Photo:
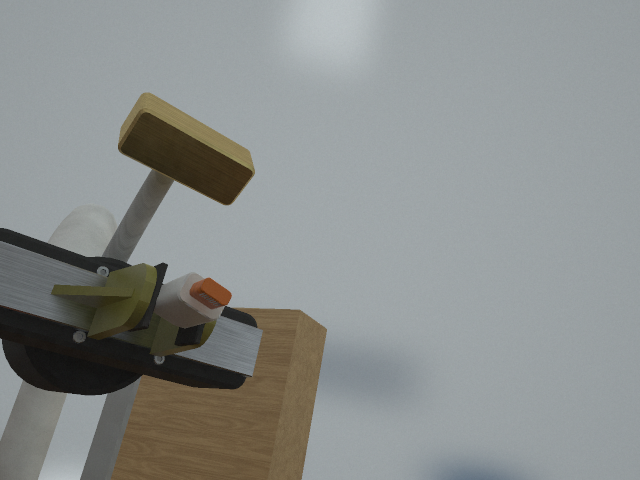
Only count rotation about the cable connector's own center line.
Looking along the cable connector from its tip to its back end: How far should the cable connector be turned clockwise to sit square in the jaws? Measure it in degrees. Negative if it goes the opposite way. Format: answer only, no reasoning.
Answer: -14
